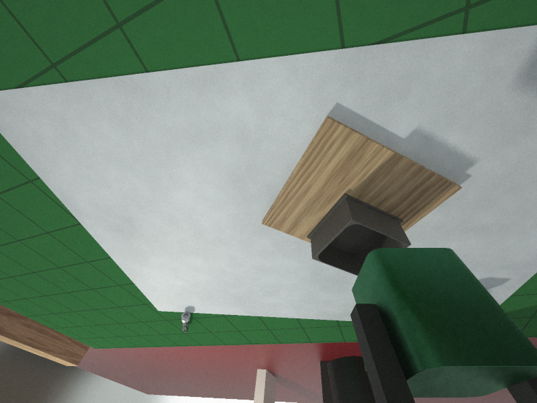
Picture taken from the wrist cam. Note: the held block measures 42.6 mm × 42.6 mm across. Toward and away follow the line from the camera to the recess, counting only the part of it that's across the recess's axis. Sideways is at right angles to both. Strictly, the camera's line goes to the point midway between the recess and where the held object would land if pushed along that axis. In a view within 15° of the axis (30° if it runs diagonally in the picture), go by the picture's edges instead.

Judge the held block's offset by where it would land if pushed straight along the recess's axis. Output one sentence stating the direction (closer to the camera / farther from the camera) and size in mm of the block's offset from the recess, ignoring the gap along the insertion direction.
The block is 12.6 mm closer to the camera.

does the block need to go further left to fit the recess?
yes

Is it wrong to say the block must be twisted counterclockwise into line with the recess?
Yes

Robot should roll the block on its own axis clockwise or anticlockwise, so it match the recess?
clockwise

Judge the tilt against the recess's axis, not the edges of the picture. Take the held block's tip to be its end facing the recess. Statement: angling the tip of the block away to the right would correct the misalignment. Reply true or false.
true

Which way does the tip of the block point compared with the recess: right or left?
Left
